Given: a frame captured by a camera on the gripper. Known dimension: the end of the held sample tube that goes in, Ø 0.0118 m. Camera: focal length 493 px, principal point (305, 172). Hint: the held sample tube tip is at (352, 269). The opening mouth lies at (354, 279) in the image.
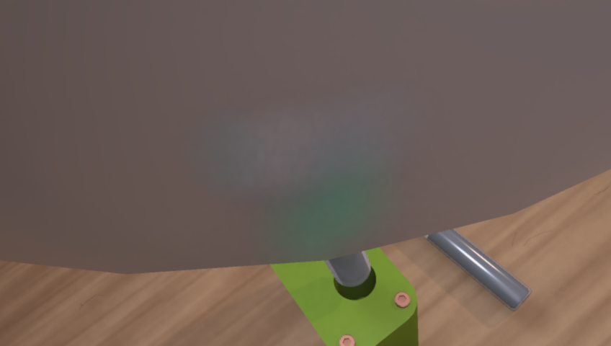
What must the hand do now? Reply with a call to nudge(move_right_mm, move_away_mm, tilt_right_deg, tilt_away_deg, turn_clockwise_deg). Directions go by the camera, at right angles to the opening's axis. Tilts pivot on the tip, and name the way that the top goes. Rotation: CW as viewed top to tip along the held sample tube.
nudge(-0.2, -0.1, 4, -4, 0)
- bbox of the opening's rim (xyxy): [333, 259, 376, 300]
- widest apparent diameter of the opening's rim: 43 px
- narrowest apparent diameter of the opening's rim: 41 px
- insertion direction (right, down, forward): [0.20, 0.52, 0.83]
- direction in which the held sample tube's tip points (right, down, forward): [0.28, 0.55, 0.79]
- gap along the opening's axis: 8 mm
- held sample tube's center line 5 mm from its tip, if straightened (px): (350, 263)
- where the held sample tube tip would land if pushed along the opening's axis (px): (355, 278)
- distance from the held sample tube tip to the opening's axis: 0 mm
